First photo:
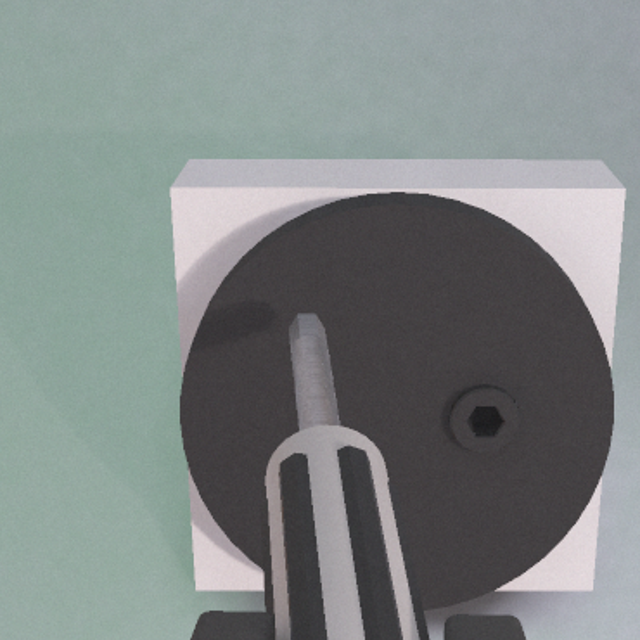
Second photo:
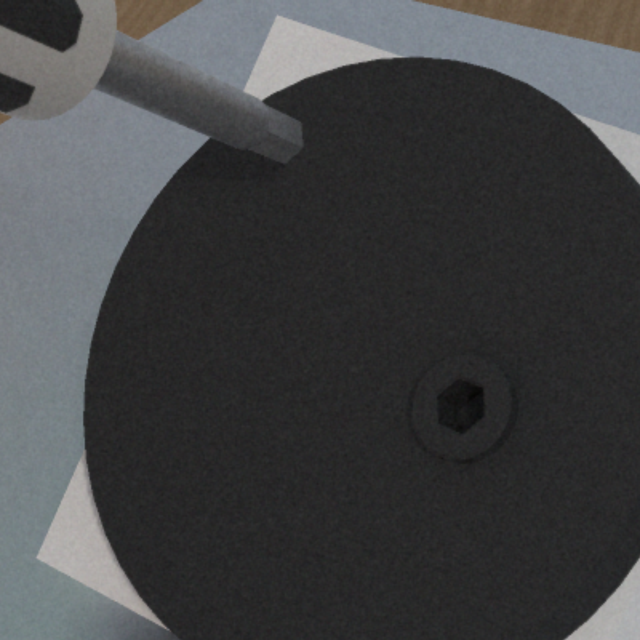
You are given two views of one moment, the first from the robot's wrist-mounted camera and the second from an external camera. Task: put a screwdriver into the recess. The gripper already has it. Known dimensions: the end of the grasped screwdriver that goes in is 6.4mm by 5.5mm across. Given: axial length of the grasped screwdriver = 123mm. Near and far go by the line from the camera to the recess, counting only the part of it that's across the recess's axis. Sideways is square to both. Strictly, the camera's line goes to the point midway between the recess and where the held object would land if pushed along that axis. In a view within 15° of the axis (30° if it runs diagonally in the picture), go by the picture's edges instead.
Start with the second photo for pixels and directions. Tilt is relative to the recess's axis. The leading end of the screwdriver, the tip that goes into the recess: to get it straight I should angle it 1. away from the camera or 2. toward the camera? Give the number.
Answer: 2
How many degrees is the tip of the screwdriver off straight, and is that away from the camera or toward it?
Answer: 7°, away from the camera
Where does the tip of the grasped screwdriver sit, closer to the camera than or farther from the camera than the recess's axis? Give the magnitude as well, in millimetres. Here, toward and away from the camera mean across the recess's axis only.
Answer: 36.3 mm farther
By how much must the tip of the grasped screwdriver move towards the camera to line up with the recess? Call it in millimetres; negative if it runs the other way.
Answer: 36.3
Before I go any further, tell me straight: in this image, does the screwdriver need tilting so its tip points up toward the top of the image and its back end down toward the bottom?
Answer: No
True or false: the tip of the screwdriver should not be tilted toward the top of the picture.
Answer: True
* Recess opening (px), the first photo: (485, 422)
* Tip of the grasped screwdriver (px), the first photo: (306, 327)
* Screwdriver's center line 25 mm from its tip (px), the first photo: (315, 392)
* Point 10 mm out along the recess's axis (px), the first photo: (489, 441)
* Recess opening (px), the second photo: (459, 405)
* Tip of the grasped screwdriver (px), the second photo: (283, 139)
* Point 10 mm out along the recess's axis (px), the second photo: (425, 386)
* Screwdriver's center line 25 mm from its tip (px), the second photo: (181, 93)
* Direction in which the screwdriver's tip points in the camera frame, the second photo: [0.39, -0.02, 0.92]
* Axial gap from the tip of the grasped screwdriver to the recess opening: 9.0 mm
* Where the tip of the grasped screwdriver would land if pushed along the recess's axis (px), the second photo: (317, 164)
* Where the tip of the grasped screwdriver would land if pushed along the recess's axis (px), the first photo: (308, 313)
